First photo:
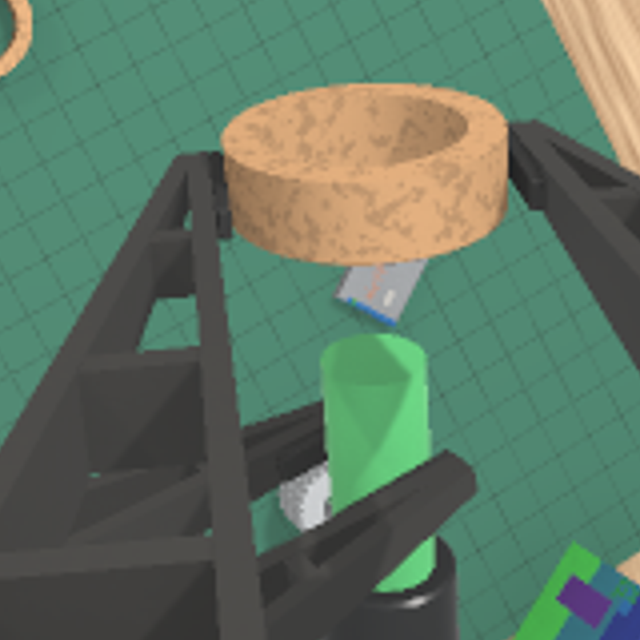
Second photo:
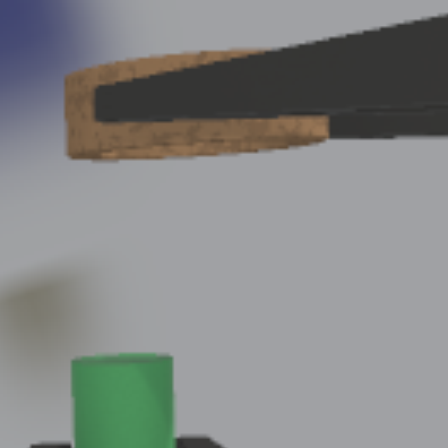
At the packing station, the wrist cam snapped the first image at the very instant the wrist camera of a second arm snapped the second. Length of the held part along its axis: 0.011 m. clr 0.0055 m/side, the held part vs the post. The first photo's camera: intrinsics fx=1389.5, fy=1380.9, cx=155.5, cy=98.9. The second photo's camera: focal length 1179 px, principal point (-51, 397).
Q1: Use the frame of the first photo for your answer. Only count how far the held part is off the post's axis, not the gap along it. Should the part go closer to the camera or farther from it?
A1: Farther
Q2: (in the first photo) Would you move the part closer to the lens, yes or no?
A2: No
